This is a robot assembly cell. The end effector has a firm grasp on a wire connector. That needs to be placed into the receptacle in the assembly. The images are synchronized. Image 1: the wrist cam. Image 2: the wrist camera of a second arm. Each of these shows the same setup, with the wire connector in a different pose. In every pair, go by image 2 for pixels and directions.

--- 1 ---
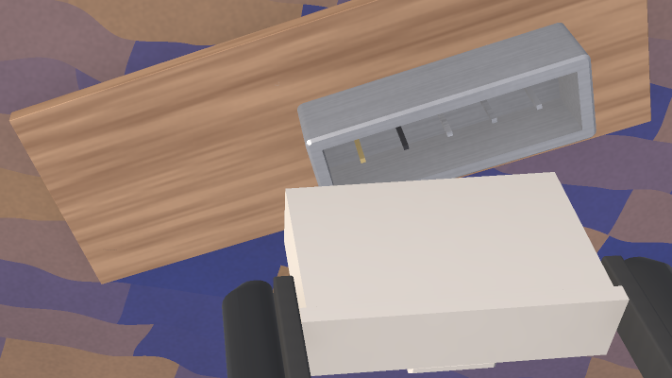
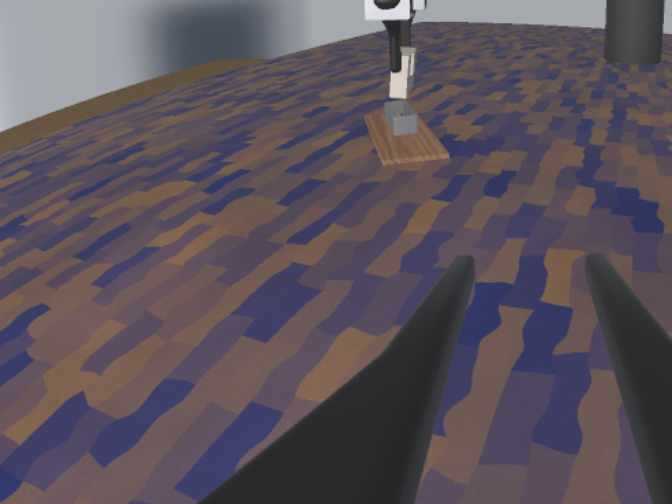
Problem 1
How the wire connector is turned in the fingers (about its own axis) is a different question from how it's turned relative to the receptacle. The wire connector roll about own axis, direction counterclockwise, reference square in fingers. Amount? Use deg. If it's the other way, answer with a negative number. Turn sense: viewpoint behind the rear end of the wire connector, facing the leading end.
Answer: 0
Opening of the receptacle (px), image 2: (399, 108)

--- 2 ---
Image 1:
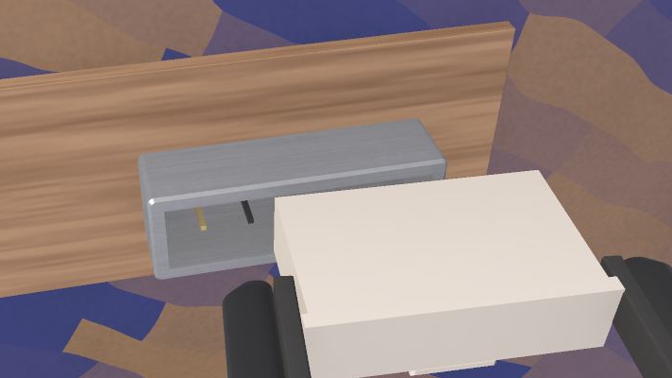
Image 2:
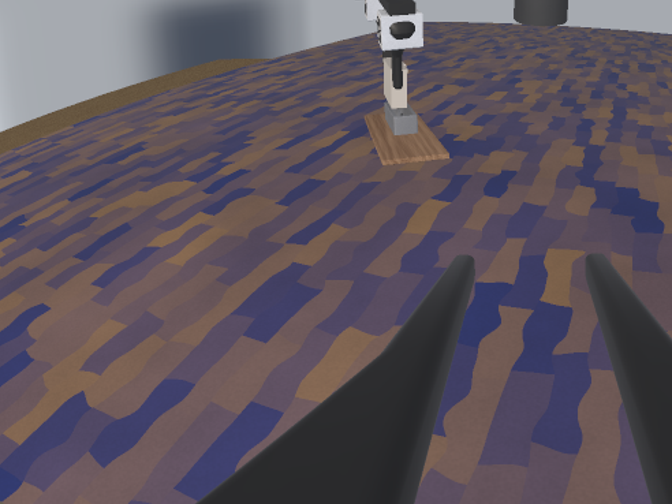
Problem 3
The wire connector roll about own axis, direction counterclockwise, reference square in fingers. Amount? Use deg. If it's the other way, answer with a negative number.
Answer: 0
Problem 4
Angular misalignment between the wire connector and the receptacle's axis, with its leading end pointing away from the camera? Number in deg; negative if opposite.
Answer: 3
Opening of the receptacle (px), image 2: (399, 108)

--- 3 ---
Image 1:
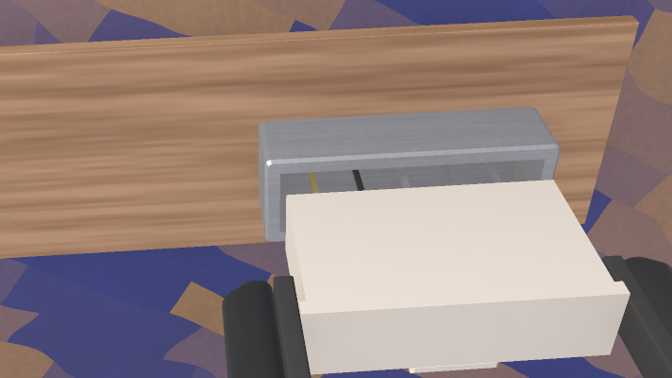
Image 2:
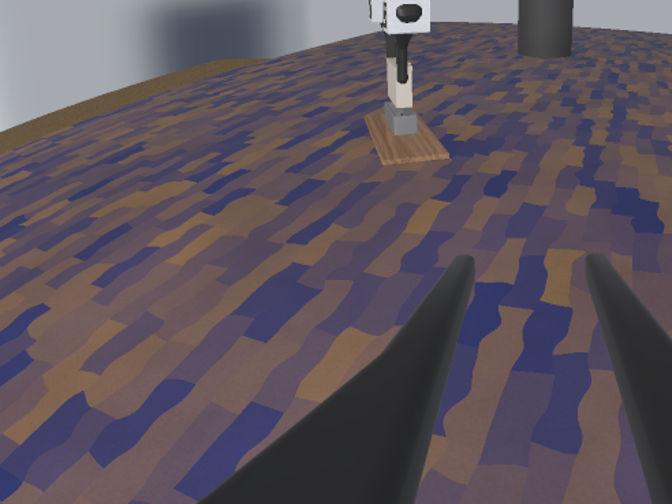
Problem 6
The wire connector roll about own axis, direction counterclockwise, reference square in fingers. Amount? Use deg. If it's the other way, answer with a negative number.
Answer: 0
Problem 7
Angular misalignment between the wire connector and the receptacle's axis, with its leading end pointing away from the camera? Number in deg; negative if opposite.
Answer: 0
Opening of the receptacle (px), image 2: (399, 108)
